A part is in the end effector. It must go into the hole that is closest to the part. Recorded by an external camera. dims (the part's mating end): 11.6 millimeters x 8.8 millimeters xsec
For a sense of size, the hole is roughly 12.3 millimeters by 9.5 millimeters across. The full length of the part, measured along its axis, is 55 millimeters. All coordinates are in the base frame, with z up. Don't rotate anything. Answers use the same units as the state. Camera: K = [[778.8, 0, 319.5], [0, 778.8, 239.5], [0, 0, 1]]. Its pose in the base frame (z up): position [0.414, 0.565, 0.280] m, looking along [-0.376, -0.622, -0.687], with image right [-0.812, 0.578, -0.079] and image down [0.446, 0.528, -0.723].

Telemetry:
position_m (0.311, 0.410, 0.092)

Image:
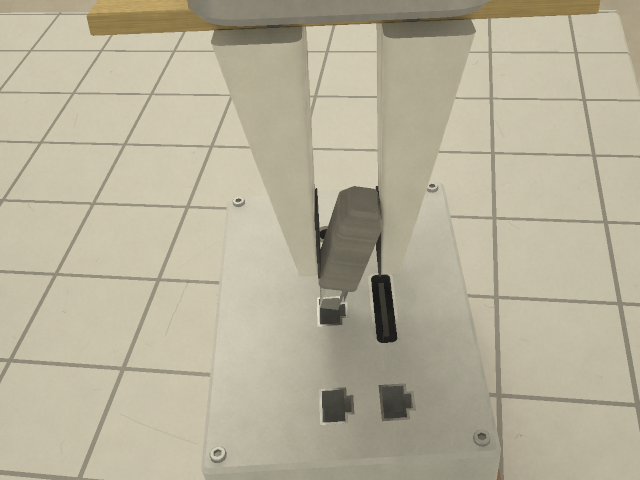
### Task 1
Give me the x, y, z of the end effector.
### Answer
(0.311, 0.410, 0.092)
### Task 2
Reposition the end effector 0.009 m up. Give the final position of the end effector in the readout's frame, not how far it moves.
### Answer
(0.311, 0.410, 0.101)
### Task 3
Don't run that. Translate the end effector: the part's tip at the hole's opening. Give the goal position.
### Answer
(0.312, 0.411, 0.085)
